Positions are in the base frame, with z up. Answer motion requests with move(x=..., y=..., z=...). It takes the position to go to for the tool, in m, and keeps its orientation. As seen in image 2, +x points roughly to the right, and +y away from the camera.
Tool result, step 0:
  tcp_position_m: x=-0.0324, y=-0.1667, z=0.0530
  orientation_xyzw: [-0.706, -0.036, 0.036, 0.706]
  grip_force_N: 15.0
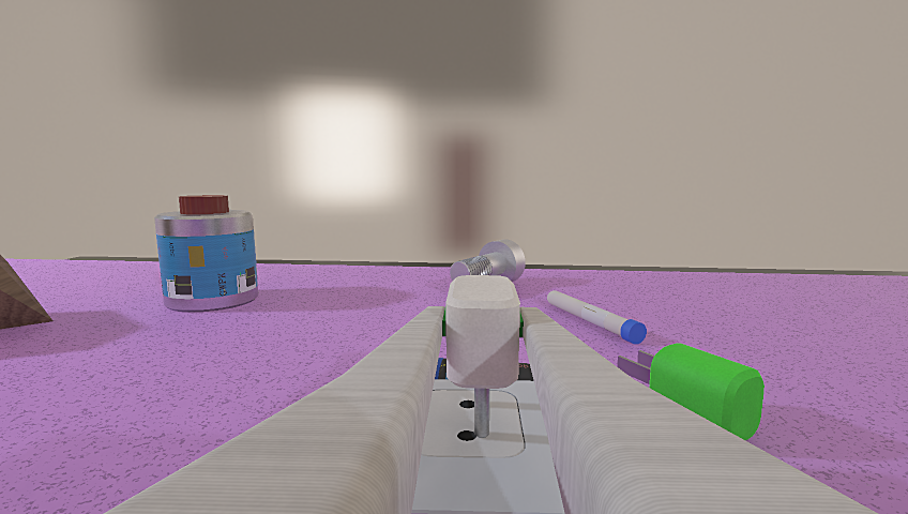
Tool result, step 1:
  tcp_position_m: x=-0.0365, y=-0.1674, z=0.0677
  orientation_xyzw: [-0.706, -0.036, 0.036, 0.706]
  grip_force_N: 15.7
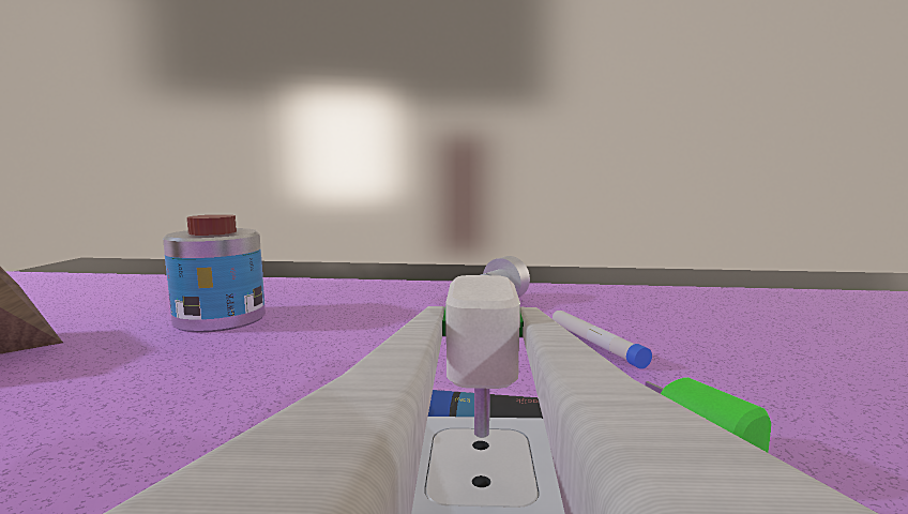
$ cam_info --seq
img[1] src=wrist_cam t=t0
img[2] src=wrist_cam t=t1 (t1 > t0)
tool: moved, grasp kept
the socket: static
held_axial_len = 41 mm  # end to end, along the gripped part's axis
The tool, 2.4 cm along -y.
move(x=-0.0365, y=-0.1914, z=0.0677)
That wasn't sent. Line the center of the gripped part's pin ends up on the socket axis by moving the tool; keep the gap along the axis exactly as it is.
move(x=-0.0365, y=-0.1674, z=0.0677)
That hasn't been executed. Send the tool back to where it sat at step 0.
move(x=-0.0324, y=-0.1667, z=0.0530)
